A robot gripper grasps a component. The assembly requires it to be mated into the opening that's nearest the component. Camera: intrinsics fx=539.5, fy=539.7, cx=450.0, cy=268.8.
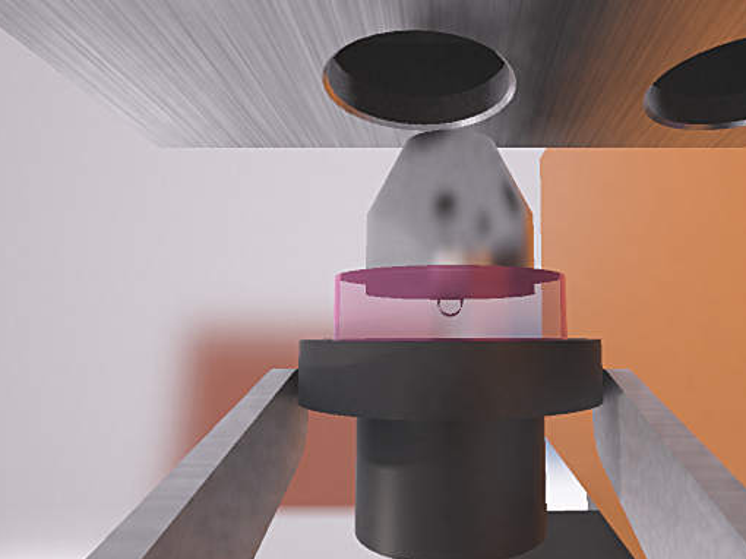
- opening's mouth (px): [420, 89]
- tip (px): [449, 145]
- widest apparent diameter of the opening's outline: 183 px
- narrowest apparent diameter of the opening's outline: 94 px
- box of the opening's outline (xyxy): [327, 34, 510, 128]
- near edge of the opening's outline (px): [417, 33]
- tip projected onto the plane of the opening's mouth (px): [449, 88]
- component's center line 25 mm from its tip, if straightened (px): [449, 271]
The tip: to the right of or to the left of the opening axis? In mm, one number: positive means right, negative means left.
5.9
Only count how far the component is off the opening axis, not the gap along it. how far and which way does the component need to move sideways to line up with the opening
5.9 mm left
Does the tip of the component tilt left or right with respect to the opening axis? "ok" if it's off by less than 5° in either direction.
ok
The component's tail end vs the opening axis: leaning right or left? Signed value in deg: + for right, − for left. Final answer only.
0
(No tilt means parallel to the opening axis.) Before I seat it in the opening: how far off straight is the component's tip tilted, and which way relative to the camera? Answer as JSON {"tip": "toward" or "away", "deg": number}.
{"tip": "toward", "deg": 4}
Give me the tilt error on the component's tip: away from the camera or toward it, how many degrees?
Toward the camera, 4°
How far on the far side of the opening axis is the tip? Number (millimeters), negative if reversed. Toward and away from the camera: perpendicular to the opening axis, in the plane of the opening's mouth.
-0.3
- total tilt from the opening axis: 4°
